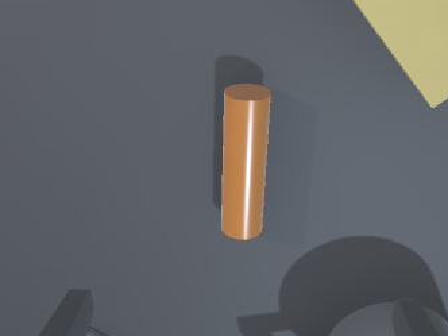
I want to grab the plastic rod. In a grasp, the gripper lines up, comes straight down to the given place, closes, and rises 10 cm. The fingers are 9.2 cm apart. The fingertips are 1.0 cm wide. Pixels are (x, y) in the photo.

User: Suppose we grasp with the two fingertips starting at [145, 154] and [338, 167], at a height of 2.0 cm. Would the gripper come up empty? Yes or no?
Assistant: Yes
